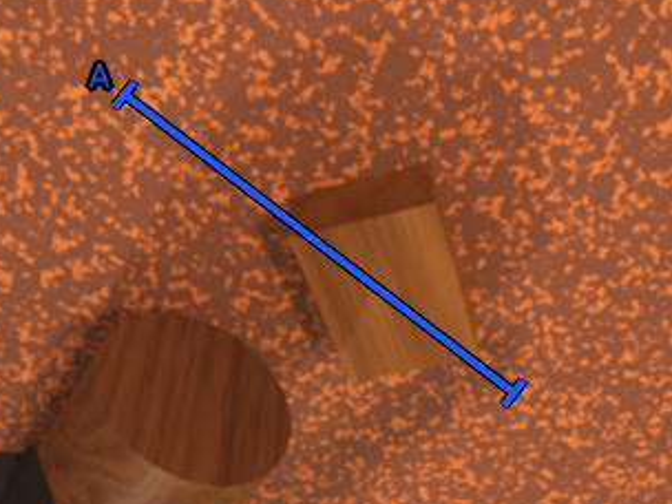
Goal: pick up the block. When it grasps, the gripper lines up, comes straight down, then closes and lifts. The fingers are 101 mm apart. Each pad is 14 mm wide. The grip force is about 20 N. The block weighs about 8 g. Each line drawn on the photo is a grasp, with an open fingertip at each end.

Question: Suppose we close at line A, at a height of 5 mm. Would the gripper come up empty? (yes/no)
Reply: no
